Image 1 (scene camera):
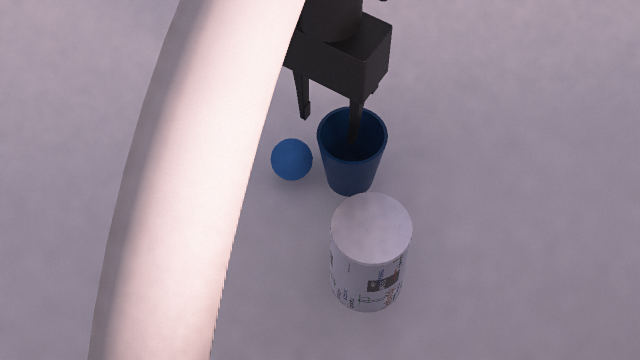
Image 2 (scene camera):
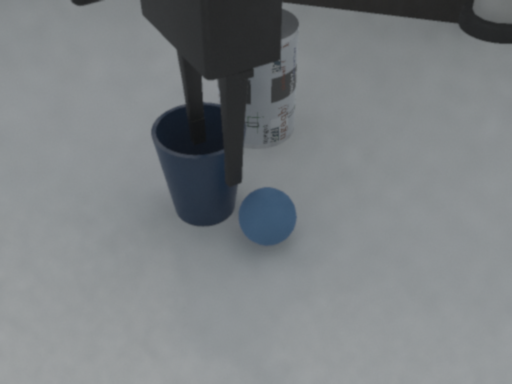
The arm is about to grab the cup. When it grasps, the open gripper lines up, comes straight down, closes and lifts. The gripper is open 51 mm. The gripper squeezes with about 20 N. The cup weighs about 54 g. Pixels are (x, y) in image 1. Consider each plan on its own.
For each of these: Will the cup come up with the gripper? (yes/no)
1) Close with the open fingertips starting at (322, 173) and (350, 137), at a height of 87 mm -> no
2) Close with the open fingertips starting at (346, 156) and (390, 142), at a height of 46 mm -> yes
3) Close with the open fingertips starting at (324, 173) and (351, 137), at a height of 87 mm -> no
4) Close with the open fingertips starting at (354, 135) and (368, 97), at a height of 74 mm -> yes
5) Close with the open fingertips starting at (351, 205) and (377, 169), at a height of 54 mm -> no
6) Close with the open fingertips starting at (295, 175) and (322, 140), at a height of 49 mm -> no
